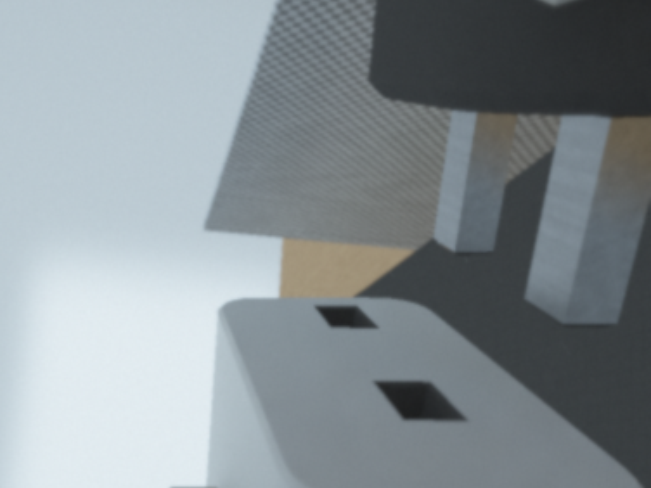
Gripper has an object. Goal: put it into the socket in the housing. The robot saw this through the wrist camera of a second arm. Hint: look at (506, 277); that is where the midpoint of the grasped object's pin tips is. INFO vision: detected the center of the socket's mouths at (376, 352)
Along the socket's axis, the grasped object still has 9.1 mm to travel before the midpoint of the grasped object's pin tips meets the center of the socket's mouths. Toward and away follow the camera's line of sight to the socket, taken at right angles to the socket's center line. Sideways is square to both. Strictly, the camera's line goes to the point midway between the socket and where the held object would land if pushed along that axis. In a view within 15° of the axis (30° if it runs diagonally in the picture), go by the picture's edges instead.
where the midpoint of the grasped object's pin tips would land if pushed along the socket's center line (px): (486, 361)
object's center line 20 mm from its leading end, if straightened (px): (557, 58)

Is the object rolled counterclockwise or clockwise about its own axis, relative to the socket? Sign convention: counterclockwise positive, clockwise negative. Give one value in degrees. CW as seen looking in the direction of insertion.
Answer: -3

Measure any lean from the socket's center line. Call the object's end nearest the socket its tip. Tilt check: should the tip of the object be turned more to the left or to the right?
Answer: left

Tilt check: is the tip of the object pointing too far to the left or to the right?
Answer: right

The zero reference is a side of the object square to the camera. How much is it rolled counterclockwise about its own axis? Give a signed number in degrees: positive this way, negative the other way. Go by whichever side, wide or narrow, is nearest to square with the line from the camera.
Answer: 26
